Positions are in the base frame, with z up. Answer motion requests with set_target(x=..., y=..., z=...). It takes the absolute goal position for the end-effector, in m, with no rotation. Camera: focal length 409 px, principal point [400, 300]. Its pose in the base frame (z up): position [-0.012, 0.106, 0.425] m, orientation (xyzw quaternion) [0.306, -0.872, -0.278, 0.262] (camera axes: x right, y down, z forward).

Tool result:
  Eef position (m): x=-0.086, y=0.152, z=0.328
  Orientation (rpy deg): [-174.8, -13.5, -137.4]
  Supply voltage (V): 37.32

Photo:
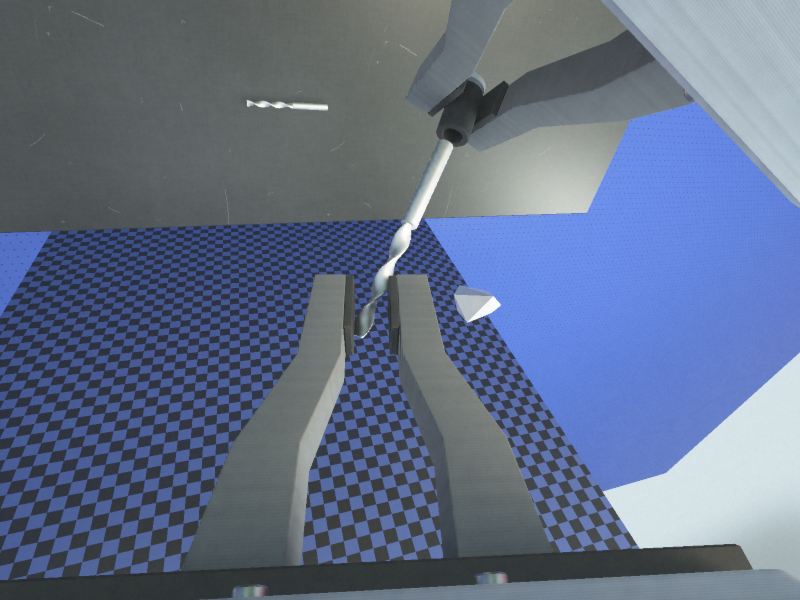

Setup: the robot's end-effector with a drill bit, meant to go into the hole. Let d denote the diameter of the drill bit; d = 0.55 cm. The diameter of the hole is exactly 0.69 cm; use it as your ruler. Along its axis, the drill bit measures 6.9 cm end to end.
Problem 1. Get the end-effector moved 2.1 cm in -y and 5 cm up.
set_target(x=-0.086, y=0.131, z=0.378)

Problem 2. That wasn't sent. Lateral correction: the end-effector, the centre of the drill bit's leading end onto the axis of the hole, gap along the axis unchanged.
set_target(x=-0.089, y=0.153, z=0.326)
